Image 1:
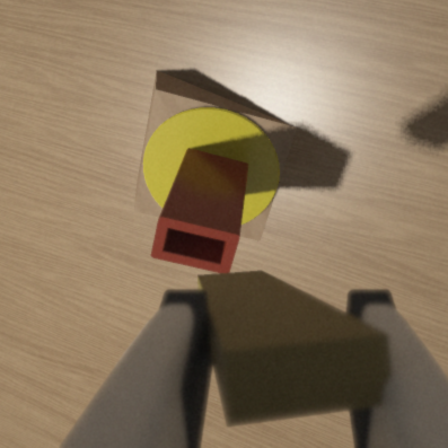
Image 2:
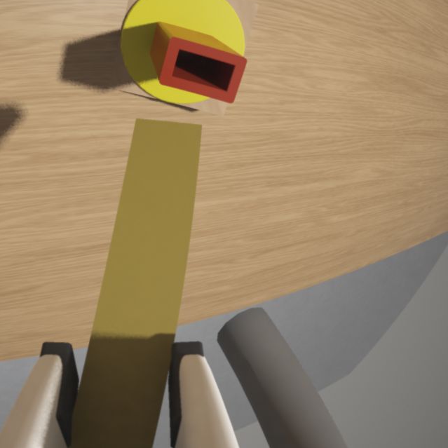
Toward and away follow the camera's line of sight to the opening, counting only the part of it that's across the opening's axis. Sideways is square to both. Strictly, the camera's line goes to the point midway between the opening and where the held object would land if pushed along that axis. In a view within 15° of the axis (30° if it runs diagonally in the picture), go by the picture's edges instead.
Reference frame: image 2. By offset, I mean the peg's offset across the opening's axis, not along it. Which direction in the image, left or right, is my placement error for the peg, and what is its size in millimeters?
Left, 20 mm

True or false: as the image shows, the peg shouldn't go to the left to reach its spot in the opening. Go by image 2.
True

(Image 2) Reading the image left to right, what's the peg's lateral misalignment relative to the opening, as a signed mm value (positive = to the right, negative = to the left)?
-20 mm

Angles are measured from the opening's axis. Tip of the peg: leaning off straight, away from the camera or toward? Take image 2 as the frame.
Toward

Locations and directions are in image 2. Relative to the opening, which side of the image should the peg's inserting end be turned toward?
Left

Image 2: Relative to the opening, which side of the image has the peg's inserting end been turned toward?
Right

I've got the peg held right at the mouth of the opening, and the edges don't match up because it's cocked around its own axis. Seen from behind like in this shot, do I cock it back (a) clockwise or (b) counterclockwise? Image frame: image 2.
a

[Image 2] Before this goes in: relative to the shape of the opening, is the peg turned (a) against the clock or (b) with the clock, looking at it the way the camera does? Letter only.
a

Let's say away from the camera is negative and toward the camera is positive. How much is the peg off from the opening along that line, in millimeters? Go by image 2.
-1 mm
